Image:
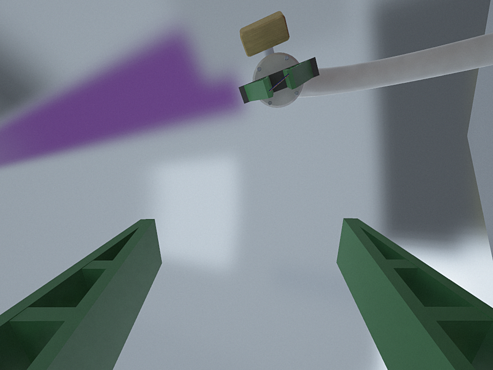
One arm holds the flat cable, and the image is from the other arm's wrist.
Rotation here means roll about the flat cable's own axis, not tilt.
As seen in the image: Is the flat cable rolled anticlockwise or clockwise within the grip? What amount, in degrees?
anticlockwise, 19.8°
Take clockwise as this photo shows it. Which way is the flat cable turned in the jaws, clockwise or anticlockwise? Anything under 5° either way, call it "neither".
anticlockwise
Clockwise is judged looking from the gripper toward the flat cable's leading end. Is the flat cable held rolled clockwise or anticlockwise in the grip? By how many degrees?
clockwise, 19.8°
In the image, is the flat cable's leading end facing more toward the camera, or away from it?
toward
